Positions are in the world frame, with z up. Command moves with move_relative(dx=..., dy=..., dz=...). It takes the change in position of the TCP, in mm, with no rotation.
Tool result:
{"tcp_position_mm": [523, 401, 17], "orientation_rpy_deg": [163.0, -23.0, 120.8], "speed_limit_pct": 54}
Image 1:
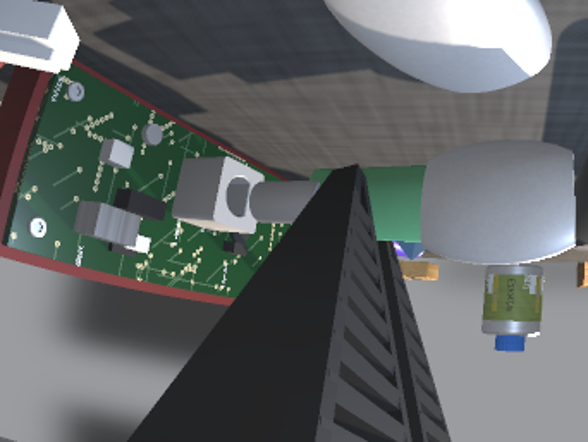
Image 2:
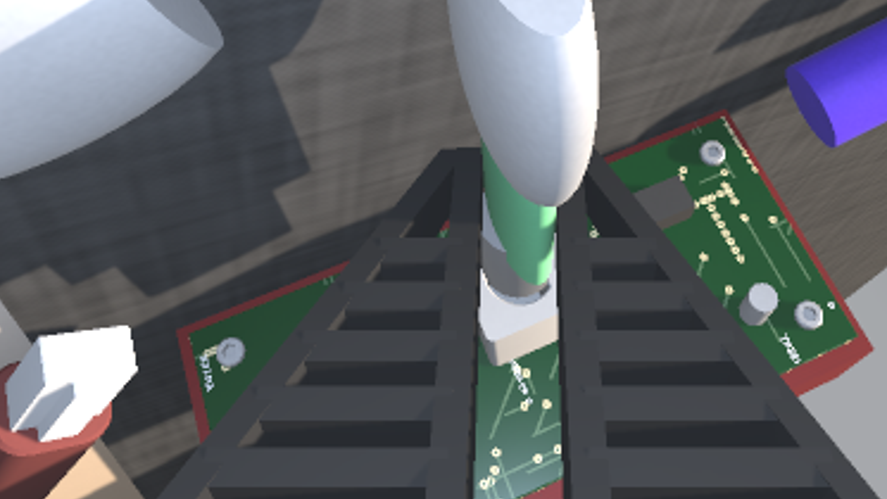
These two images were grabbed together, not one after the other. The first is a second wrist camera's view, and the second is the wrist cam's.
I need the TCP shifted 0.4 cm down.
move_relative(dx=0, dy=0, dz=-4)
